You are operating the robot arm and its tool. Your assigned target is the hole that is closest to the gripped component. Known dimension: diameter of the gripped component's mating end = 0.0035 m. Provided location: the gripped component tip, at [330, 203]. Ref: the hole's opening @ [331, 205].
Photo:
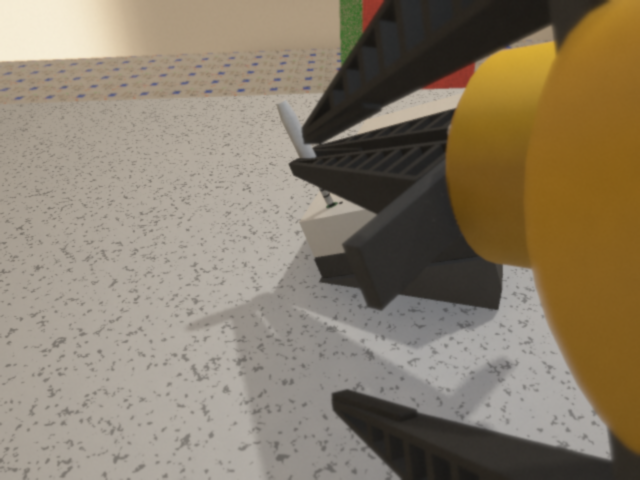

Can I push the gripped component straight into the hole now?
No. Swing the gripped component's tail end 4° to the right and 3° away from the viewer, pivoting on its tip. Shift the gripped component 1.0 mm away from the viewer. Then push it straight in.
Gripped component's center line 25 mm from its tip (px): [307, 156]
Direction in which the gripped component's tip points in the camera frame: [0.41, 0.79, 0.46]
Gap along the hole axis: 1.5 mm
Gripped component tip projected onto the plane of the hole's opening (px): [331, 206]
